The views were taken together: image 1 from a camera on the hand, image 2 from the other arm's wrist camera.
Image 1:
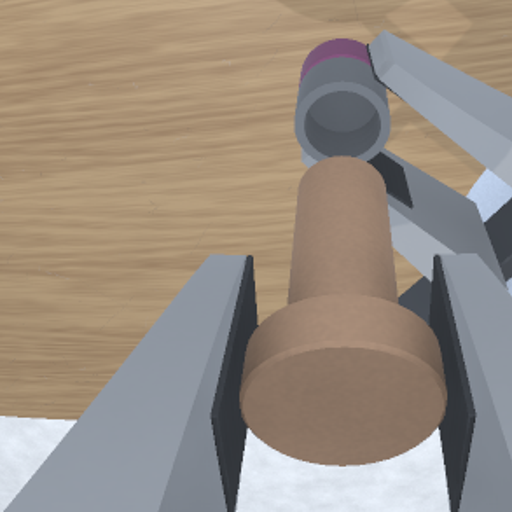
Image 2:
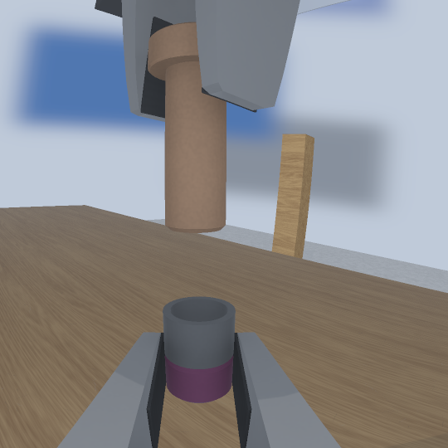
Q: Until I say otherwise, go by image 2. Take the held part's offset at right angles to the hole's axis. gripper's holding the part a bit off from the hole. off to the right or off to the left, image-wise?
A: to the left

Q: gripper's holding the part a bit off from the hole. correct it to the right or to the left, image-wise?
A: to the right
